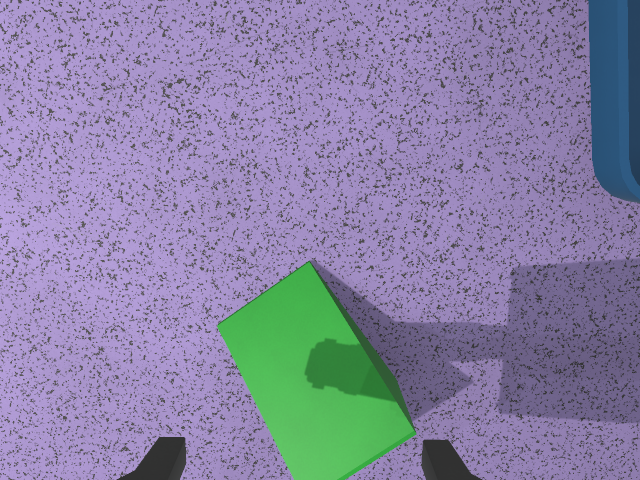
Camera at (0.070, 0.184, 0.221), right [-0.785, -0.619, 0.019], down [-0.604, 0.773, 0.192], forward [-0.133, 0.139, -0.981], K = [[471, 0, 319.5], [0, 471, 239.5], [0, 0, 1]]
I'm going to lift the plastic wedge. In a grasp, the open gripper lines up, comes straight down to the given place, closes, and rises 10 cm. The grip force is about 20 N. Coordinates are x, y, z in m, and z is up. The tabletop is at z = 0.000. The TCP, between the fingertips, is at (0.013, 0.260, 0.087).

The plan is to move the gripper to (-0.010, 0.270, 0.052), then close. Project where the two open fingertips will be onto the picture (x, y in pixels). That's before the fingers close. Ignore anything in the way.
(242, 445) and (430, 447)

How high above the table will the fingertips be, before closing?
0.052 m

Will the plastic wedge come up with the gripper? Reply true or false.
false
